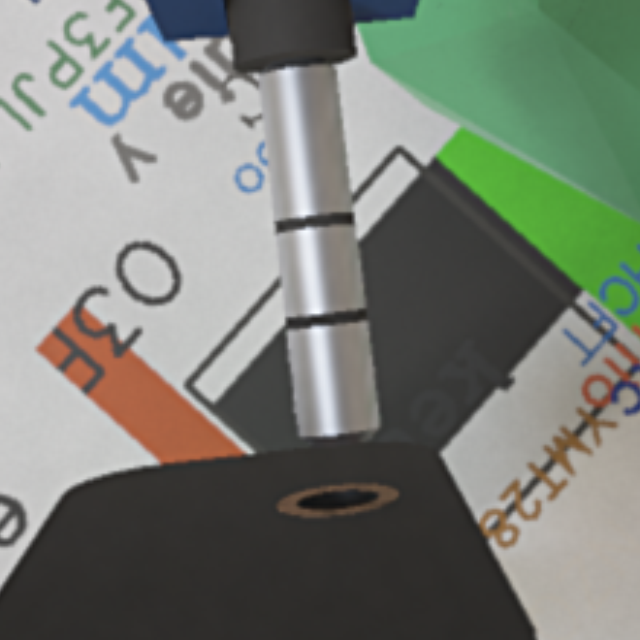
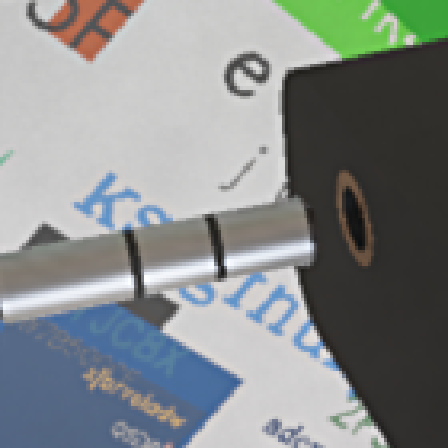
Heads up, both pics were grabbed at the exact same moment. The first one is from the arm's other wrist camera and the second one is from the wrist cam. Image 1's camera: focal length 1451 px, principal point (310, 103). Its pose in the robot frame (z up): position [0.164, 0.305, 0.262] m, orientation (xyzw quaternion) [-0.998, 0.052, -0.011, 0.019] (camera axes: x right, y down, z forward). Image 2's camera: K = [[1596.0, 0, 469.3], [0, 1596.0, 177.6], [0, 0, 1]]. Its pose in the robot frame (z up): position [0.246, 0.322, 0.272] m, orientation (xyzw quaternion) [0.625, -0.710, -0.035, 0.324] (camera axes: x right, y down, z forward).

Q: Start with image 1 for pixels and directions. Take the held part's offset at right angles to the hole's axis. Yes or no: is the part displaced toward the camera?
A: Yes

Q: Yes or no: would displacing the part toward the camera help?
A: No

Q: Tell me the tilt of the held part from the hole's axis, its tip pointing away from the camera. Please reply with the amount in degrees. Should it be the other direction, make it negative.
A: -6

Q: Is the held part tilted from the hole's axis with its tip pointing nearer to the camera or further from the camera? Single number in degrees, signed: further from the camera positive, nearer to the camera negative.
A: -6
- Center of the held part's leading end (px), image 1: (340, 442)
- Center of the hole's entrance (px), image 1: (337, 499)
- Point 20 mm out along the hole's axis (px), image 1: (311, 243)
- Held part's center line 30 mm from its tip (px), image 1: (295, 62)
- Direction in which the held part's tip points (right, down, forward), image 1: [0.12, 0.98, -0.14]
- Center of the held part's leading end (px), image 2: (313, 228)
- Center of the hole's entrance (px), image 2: (354, 218)
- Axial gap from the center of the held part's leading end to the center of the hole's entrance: 4.5 mm
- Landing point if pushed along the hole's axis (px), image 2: (357, 217)
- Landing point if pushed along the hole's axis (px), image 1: (347, 501)
